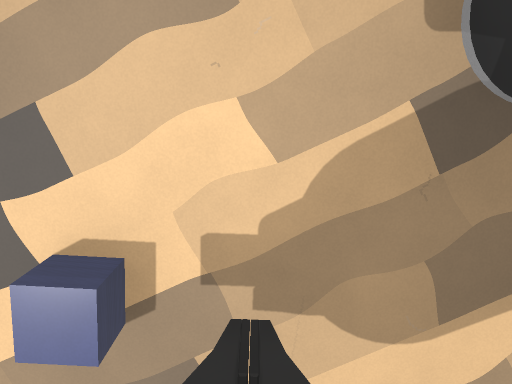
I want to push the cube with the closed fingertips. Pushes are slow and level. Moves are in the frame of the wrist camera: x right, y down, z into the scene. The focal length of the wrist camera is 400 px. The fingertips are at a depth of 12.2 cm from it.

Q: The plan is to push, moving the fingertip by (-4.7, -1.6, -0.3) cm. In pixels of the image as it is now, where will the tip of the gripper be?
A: (92, 280)

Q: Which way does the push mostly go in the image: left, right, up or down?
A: left

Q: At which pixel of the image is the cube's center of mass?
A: (73, 306)

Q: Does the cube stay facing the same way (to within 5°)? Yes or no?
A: No

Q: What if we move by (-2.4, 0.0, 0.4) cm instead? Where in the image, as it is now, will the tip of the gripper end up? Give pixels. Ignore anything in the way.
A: (173, 324)

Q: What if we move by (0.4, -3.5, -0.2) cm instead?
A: (264, 216)
